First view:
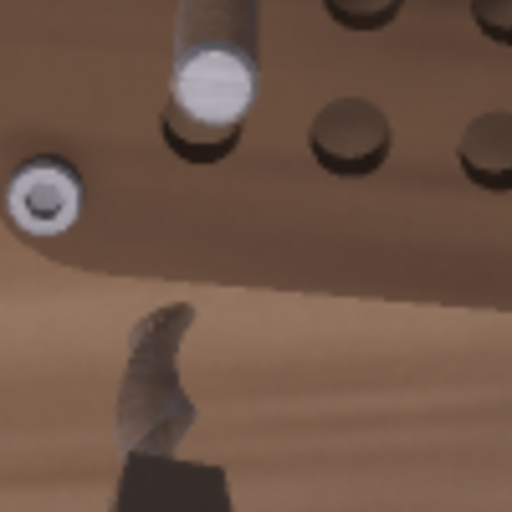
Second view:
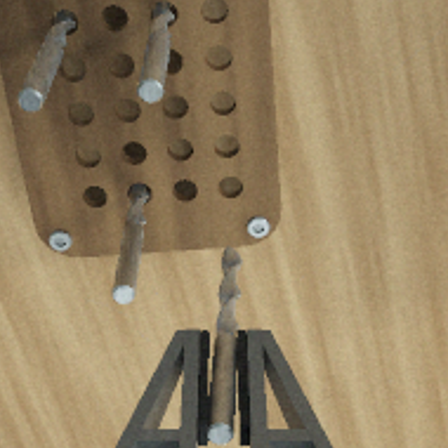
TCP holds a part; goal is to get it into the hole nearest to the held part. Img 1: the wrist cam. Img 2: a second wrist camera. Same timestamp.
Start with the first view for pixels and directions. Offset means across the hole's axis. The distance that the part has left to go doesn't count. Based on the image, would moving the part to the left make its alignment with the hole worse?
Yes
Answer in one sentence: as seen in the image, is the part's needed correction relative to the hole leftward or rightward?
Its needed correction is rightward.
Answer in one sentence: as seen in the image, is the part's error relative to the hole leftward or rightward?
Its error is leftward.
